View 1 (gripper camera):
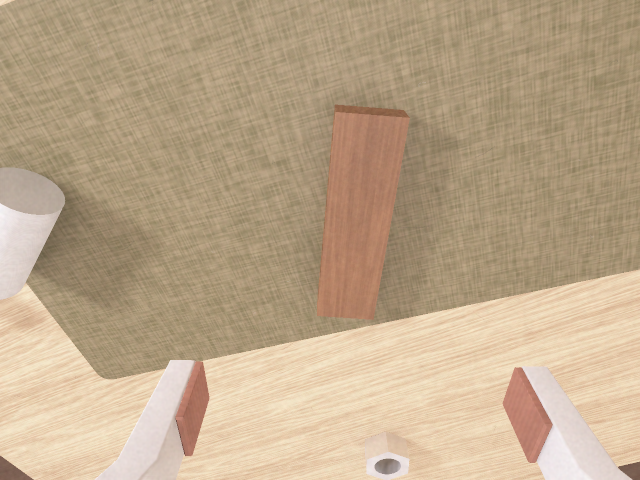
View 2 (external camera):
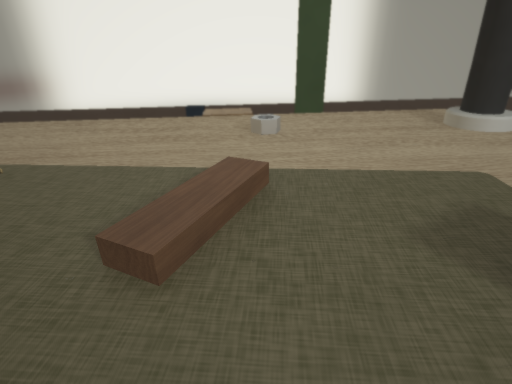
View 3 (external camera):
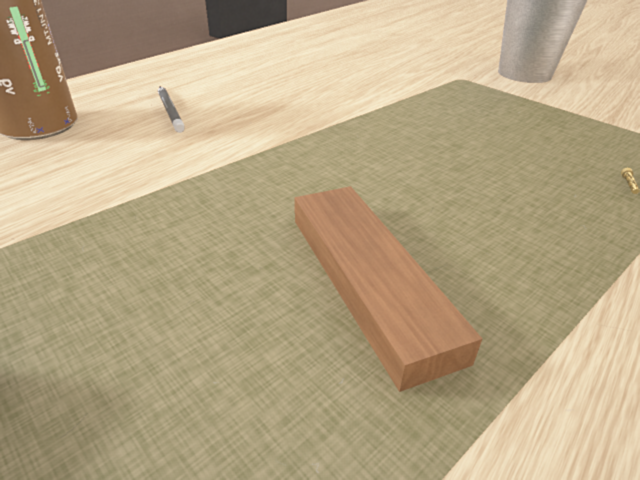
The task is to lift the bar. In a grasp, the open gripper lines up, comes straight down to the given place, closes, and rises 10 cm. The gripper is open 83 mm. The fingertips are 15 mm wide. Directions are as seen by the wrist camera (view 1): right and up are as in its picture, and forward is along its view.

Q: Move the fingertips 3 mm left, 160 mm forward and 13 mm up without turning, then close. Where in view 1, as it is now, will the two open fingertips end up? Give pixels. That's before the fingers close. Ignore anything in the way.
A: [269, 278] and [393, 280]

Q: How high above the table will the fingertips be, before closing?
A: 22 mm

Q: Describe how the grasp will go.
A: The fingers miss it, and close on air.
